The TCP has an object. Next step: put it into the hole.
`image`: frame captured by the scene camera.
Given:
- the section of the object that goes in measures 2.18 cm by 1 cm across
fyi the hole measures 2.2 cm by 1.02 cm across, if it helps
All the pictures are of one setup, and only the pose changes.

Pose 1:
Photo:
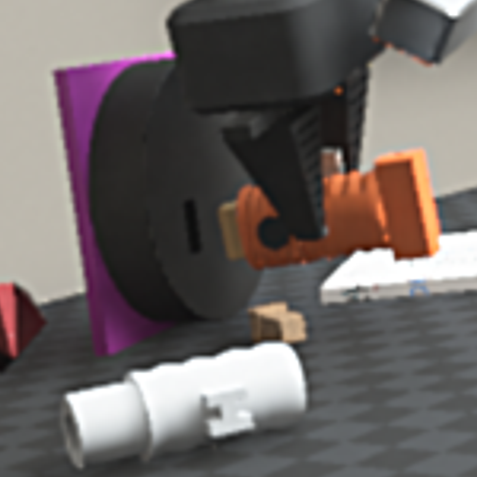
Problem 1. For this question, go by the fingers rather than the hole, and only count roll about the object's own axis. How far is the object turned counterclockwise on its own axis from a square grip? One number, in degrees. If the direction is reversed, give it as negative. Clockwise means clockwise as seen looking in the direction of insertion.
-8
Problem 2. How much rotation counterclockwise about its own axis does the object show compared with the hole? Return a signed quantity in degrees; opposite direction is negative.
4
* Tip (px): (227, 232)
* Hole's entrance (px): (192, 227)
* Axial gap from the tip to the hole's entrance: 15.0 mm

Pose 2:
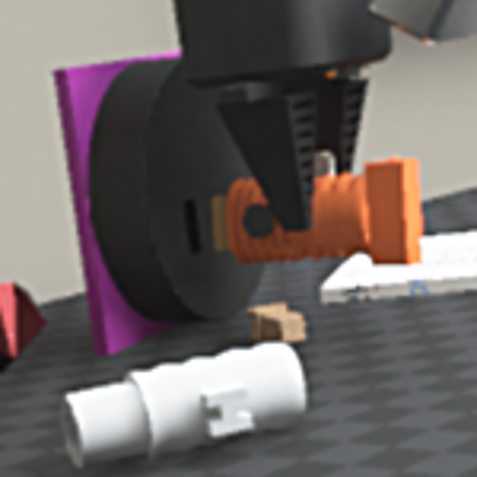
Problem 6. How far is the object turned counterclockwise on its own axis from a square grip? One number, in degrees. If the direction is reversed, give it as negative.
-8
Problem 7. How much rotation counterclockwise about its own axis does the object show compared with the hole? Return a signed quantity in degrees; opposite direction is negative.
-8
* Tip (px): (219, 223)
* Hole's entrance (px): (192, 227)
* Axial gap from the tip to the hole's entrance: 10.6 mm

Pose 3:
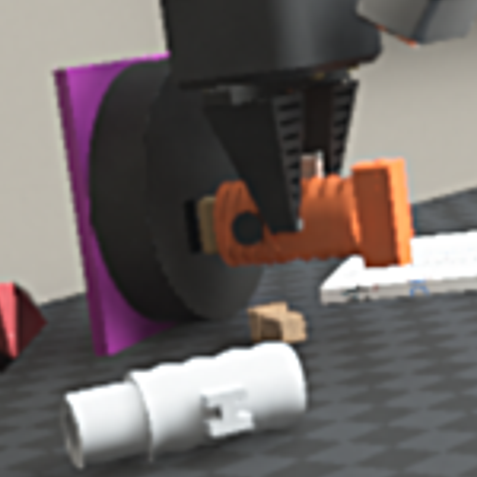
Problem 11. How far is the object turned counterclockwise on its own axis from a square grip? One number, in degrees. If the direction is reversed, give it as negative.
0
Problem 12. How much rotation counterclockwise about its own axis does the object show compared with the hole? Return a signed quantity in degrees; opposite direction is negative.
0
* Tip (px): (206, 226)
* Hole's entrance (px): (192, 227)
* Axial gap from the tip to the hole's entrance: 6.4 mm

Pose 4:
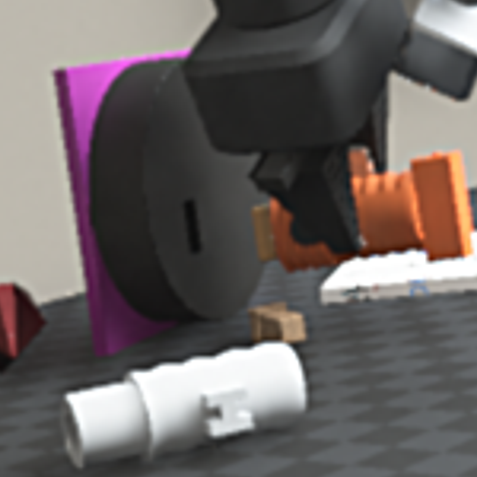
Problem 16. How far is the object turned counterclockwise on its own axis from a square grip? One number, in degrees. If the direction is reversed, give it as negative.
-30
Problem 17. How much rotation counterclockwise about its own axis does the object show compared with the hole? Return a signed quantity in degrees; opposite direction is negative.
-4
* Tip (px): (259, 234)
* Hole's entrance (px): (192, 227)
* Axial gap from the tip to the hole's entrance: 28.6 mm

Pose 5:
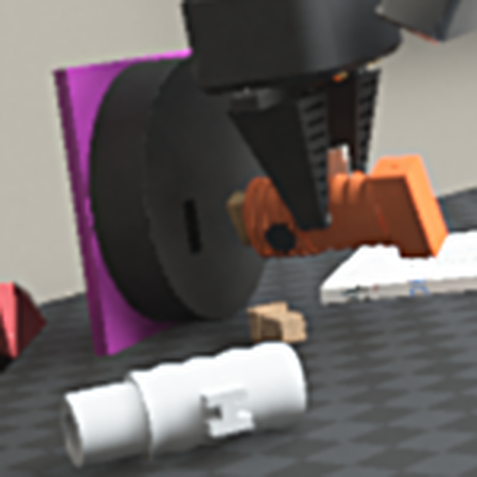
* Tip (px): (239, 219)
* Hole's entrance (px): (192, 227)
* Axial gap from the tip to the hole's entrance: 13.8 mm
